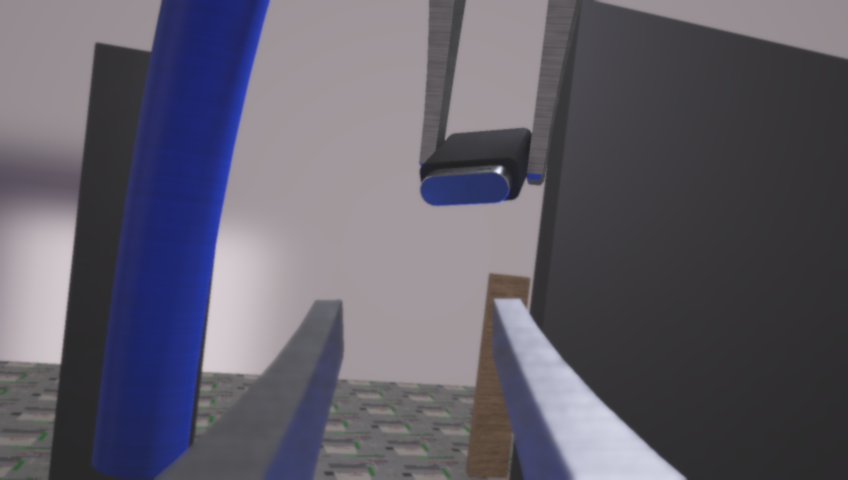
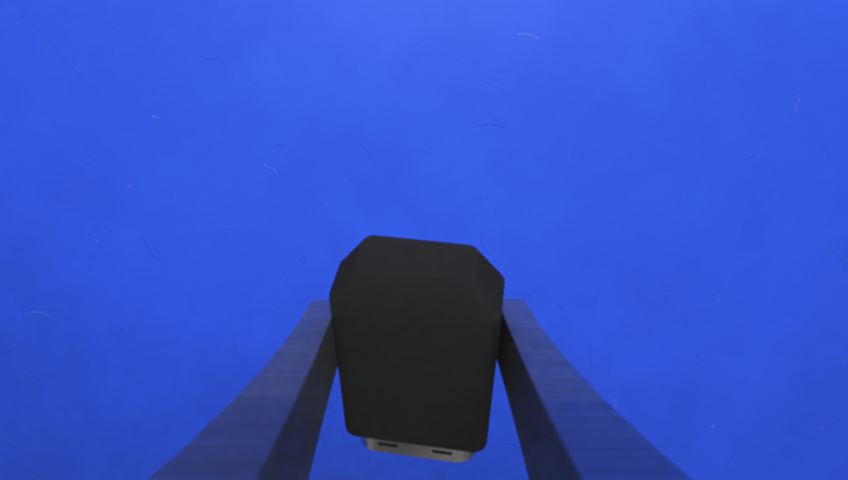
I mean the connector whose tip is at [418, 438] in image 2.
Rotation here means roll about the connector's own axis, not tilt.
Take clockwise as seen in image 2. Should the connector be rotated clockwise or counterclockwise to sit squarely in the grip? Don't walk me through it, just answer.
counterclockwise

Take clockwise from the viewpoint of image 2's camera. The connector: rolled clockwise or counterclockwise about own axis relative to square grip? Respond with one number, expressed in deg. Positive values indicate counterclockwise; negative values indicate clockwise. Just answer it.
-9

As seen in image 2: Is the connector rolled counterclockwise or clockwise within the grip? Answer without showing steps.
clockwise

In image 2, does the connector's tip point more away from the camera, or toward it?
away

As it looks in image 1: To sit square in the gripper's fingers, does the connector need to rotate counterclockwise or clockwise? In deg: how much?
clockwise, 9°
